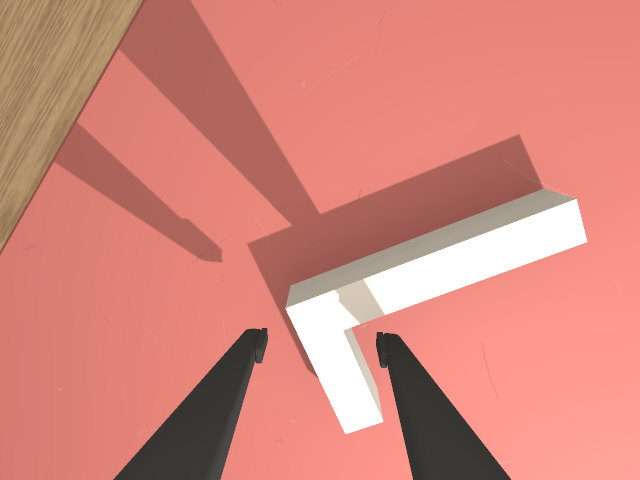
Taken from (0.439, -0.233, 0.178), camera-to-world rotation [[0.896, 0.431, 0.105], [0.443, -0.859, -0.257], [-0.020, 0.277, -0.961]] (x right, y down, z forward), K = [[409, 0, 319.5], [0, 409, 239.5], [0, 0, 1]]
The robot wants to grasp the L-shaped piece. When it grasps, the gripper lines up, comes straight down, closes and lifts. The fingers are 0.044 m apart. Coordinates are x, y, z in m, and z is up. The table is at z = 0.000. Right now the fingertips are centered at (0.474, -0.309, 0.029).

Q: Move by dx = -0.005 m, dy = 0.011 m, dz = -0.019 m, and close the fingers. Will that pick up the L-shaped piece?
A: No
